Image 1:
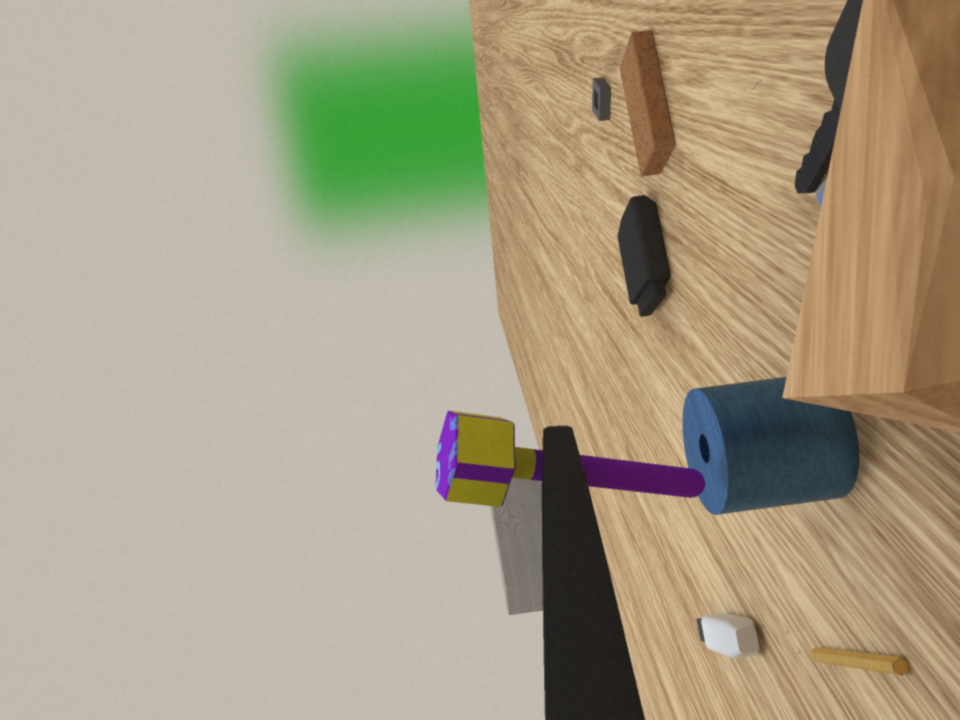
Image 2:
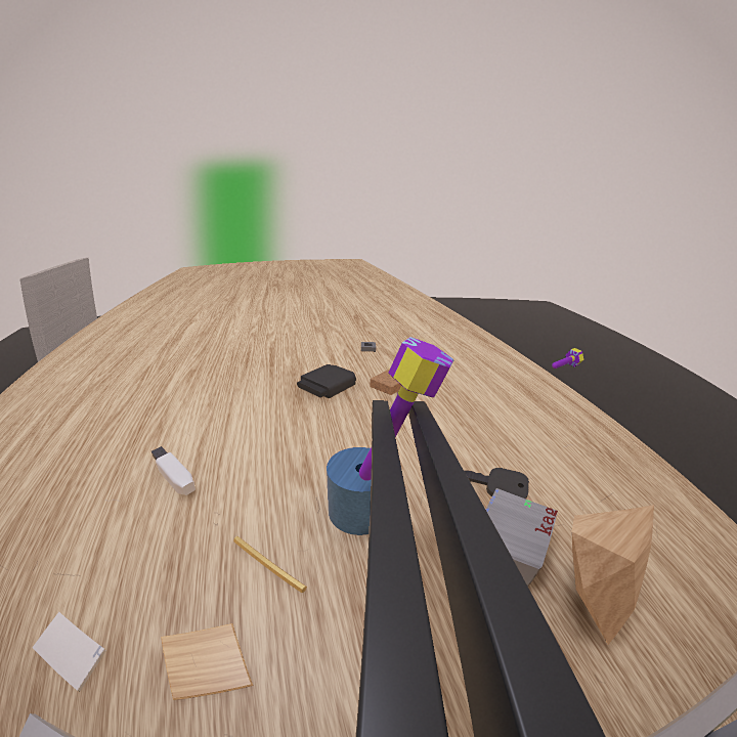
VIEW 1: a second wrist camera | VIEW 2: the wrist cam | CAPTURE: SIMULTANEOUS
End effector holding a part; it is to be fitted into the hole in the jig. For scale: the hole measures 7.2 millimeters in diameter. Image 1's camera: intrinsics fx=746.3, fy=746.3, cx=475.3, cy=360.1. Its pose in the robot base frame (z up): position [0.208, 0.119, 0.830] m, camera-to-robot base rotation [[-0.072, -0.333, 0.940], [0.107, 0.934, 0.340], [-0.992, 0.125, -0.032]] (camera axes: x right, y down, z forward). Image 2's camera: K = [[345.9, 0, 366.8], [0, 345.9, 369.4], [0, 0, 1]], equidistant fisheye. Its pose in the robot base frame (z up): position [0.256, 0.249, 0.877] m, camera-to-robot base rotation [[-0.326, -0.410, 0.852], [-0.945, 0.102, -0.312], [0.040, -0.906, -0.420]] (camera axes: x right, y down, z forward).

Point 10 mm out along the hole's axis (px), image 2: (364, 451)
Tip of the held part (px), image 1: (702, 484)
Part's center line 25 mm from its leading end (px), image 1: (603, 472)
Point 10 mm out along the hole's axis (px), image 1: (664, 453)
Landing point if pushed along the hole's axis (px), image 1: (721, 482)

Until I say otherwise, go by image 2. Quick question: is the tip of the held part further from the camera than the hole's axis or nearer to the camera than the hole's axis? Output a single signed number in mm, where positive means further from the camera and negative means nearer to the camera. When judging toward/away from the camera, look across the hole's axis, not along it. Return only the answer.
-11.3

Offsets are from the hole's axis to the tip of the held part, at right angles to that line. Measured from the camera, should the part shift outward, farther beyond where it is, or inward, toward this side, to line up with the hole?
Outward
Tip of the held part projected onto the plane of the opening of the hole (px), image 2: (363, 485)
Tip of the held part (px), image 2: (364, 478)
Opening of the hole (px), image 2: (363, 468)
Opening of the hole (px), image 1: (704, 448)

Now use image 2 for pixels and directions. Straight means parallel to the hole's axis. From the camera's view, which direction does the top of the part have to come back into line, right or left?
Left
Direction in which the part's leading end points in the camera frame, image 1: [0.96, 0.14, 0.23]
